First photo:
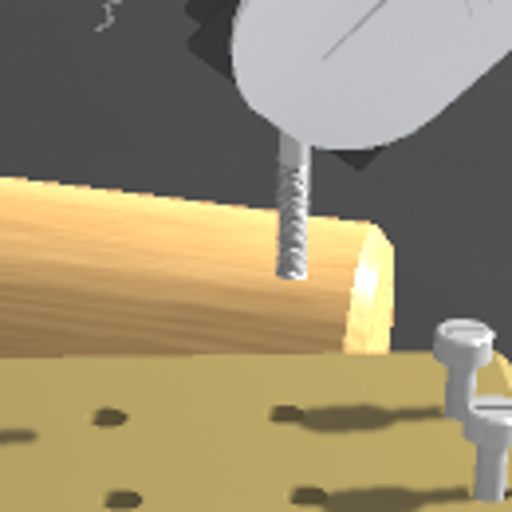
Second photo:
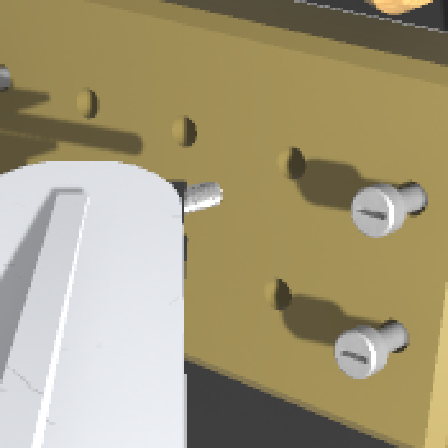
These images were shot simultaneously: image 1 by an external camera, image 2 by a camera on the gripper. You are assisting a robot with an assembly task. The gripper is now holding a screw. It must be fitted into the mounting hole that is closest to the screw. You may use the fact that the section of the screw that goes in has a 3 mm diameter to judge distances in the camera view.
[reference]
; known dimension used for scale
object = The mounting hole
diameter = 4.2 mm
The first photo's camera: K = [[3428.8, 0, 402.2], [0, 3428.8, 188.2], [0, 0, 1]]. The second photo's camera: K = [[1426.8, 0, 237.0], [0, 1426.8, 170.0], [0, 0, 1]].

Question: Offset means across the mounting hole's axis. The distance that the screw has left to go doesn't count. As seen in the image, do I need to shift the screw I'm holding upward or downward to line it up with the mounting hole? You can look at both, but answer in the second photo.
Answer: upward

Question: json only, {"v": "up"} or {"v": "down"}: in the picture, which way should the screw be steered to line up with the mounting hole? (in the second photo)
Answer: {"v": "up"}

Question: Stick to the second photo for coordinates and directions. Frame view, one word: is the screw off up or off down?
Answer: down
